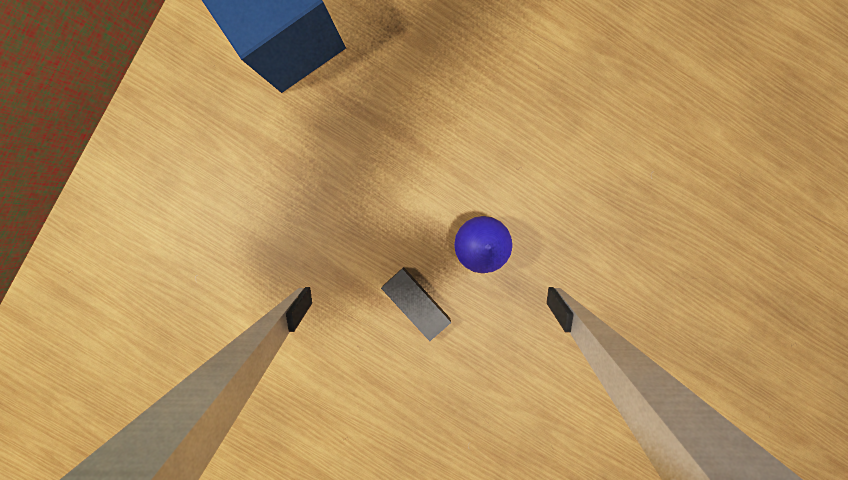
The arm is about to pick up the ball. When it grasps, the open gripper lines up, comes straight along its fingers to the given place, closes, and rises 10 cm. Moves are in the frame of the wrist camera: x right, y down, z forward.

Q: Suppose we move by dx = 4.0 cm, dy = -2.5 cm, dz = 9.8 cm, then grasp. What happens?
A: It's held firmly, and lifts cleanly.

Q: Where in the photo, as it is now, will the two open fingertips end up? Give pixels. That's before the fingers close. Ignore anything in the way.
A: [409, 239] and [554, 239]

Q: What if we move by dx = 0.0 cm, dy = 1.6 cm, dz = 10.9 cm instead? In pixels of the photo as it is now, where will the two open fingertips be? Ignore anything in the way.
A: [358, 292] and [496, 292]
